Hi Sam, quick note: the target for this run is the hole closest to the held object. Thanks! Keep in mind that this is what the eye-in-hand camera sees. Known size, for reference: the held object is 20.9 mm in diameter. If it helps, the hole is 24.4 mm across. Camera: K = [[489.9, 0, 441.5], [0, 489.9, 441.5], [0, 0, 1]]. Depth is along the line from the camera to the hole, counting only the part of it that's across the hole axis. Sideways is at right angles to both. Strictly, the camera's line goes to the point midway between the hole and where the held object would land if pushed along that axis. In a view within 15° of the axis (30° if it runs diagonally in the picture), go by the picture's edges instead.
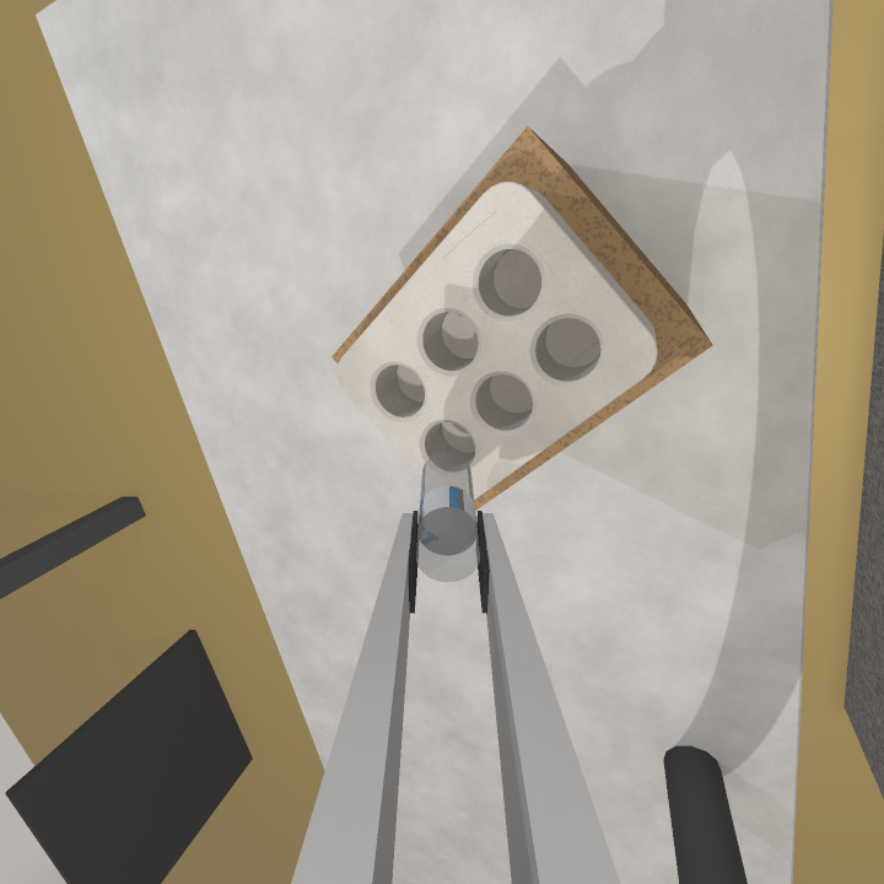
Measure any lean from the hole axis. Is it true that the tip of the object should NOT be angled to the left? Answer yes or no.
yes

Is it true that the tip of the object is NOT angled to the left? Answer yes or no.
no

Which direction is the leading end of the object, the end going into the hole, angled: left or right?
left

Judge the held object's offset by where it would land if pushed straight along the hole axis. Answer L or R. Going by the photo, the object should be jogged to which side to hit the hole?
L

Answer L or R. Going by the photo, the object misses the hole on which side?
R

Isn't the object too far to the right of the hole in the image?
Yes

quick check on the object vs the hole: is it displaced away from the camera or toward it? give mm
away from the camera, 2.0 mm

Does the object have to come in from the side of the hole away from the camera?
Yes

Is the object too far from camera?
Yes
